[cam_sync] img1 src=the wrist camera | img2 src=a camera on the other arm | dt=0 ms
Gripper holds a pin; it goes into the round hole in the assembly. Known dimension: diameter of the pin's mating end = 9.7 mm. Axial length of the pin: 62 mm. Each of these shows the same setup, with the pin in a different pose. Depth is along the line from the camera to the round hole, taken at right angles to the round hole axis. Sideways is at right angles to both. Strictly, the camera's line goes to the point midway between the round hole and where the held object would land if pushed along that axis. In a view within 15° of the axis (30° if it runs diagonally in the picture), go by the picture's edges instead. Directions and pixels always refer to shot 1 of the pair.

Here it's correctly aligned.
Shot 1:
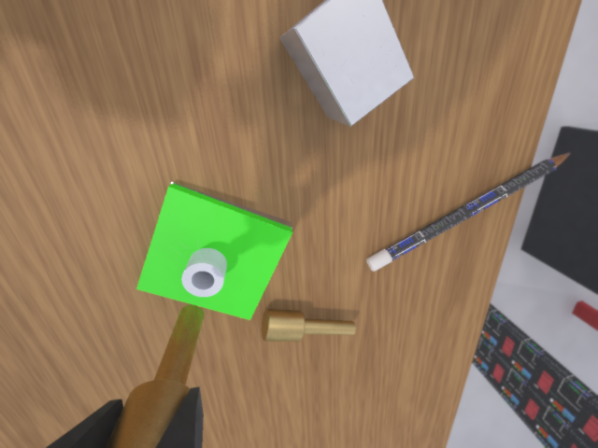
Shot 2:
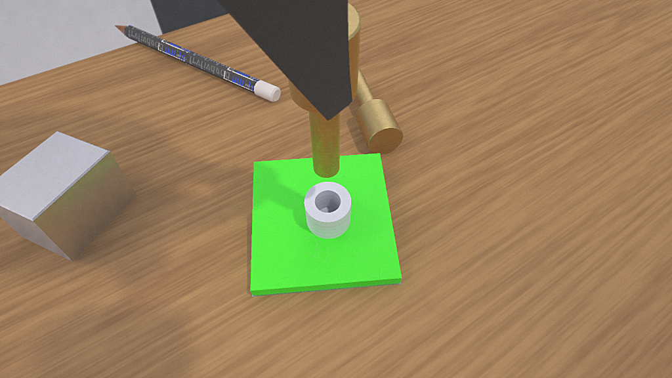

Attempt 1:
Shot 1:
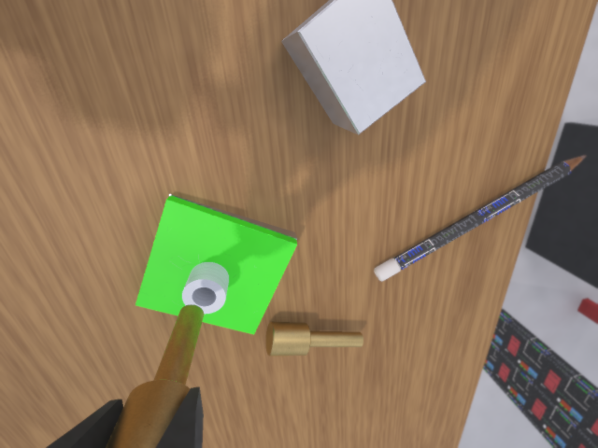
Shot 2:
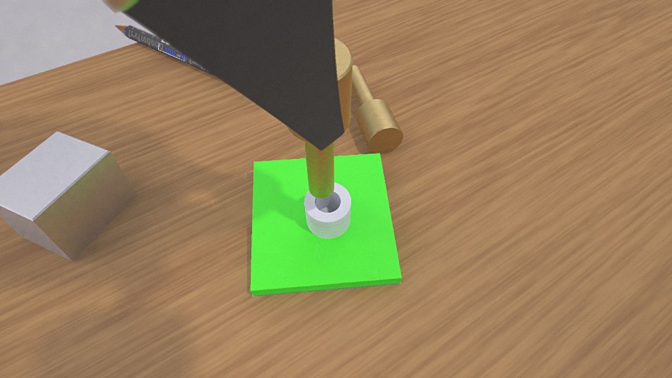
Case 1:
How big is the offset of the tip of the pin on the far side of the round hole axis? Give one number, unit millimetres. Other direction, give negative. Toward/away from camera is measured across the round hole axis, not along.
-2
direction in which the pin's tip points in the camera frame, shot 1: [-0.13, -0.41, 0.91]

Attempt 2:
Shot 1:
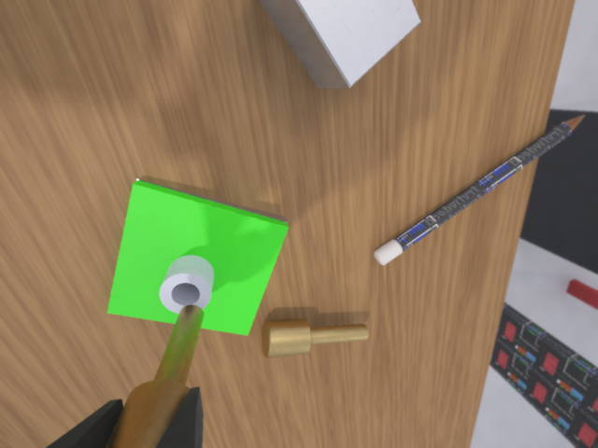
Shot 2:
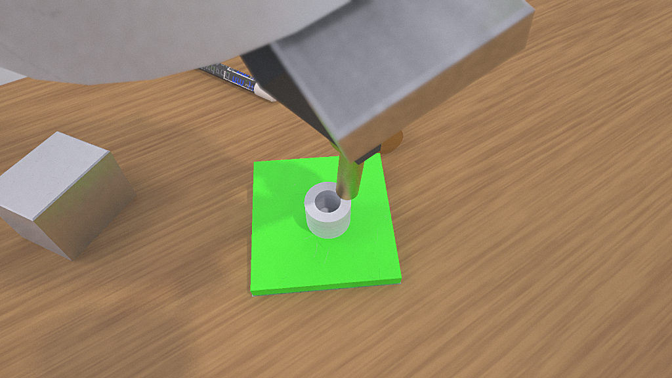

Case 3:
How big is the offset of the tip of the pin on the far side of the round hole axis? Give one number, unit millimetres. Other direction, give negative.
9
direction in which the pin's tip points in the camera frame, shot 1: [-0.13, -0.40, 0.91]

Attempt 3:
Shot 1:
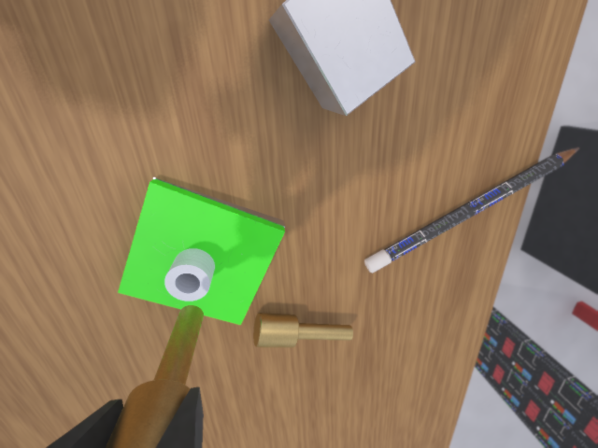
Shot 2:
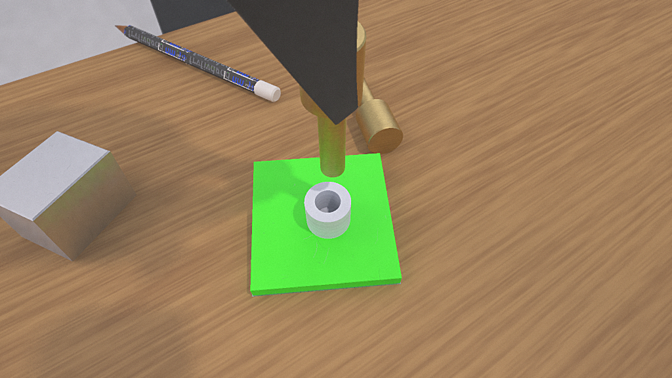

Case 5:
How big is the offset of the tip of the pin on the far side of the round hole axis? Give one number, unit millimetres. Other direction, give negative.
3
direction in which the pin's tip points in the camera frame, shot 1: [-0.13, -0.40, 0.91]

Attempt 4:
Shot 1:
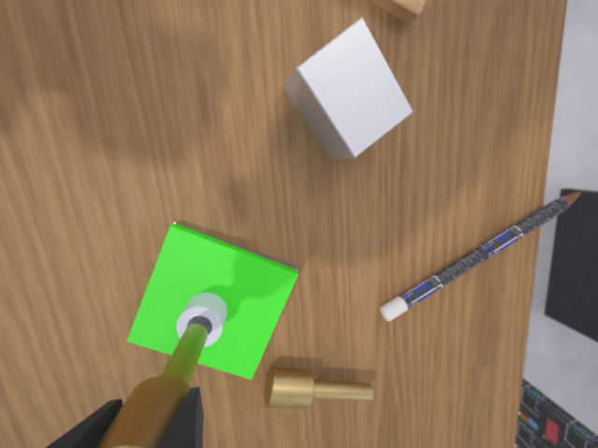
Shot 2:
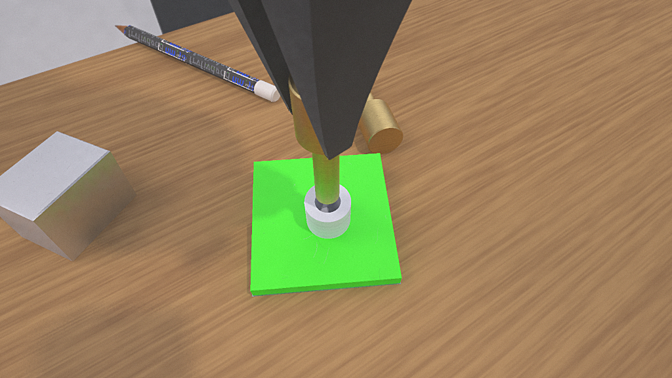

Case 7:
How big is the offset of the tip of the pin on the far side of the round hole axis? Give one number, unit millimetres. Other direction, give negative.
0
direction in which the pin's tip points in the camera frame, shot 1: [-0.11, -0.18, 0.98]

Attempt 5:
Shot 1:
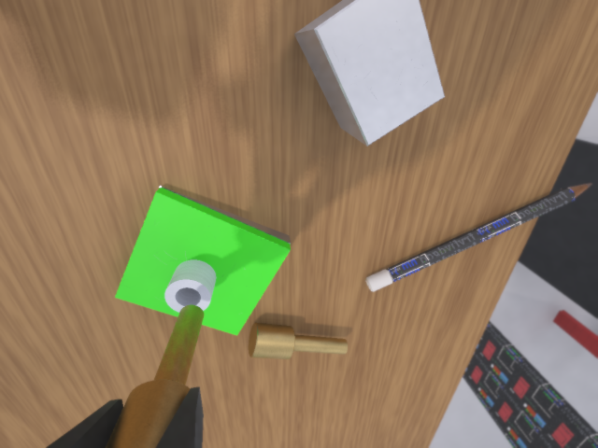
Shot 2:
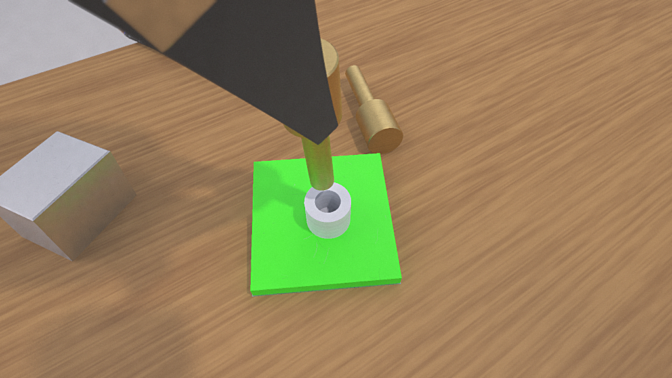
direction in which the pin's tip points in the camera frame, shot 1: [-0.13, -0.40, 0.91]
